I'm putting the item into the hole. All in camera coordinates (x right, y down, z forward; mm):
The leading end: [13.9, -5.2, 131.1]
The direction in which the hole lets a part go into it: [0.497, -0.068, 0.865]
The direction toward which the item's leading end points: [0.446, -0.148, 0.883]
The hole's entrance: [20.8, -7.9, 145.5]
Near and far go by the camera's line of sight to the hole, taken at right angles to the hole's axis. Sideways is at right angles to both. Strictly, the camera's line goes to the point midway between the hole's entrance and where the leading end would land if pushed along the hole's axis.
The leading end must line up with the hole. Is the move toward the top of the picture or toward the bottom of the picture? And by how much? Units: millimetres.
1.6 mm up
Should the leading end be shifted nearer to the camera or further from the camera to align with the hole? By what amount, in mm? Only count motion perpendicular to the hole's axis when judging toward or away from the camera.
1.1 mm further
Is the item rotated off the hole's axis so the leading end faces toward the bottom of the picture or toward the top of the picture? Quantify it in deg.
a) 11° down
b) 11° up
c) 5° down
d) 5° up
d
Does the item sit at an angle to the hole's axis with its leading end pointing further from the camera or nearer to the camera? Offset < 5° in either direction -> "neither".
neither
